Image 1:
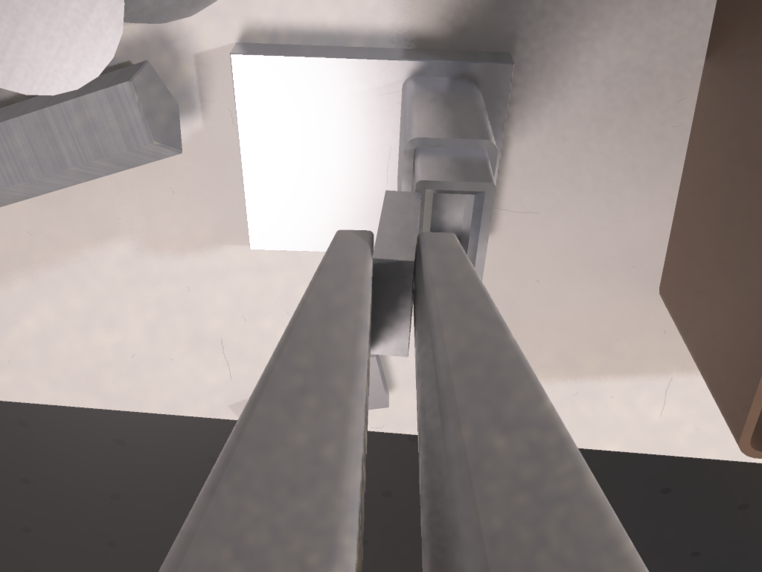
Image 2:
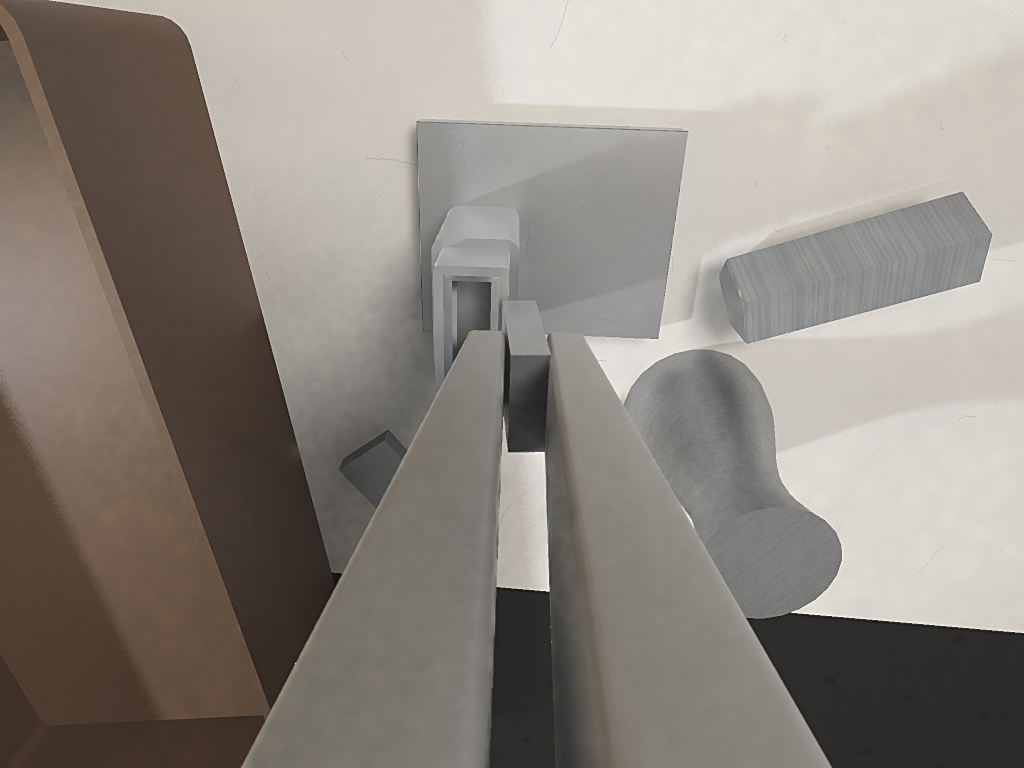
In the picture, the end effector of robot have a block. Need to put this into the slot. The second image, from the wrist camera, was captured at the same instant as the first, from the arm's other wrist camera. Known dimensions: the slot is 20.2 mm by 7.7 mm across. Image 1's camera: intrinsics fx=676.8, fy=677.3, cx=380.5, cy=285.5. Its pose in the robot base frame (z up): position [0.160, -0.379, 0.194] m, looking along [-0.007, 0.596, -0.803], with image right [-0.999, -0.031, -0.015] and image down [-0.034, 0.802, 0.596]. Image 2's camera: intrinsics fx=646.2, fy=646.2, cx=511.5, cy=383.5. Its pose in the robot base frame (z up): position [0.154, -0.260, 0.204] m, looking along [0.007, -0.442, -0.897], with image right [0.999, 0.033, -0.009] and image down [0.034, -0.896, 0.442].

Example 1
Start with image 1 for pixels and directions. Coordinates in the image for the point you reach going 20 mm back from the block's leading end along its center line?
(392, 297)
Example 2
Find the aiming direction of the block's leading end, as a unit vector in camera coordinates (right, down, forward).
[0.09, -0.56, 0.83]
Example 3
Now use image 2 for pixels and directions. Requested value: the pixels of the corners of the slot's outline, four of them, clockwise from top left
(451, 283), (491, 284), (489, 379), (451, 378)
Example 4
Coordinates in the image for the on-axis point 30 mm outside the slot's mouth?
(458, 403)
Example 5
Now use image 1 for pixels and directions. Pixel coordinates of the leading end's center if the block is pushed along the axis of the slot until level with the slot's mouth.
(401, 234)
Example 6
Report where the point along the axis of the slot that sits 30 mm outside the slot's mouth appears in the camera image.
(462, 349)
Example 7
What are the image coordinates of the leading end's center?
(401, 236)
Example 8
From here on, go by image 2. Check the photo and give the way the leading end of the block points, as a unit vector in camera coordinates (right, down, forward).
[-0.07, -0.48, 0.87]
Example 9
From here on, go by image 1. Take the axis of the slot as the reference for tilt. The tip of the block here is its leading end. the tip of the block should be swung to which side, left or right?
left
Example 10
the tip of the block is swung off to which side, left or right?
right
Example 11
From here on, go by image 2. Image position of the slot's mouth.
(470, 332)
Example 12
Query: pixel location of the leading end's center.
(517, 345)
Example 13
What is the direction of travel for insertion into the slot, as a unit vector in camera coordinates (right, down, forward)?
[0.01, -0.44, 0.90]
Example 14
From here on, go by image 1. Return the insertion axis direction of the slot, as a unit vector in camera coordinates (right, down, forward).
[0.01, -0.60, 0.80]
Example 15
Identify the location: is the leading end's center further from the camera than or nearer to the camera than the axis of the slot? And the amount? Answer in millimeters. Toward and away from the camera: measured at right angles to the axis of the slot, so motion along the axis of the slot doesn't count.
nearer, 3.1 mm
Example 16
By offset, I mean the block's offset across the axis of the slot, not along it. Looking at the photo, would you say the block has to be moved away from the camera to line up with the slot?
Yes
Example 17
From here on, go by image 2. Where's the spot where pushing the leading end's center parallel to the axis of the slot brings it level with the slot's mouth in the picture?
(517, 343)
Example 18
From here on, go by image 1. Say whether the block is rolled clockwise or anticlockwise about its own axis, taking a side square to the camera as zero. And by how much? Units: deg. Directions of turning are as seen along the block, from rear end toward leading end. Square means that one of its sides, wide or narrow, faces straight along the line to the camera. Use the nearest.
anticlockwise, 4°
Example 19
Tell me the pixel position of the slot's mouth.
(449, 244)
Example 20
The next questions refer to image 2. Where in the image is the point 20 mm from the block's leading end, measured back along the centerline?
(526, 394)
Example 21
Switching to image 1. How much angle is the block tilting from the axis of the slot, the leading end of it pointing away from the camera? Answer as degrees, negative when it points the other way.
3
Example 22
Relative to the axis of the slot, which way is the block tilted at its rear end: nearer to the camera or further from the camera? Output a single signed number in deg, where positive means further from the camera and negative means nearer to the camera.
-3
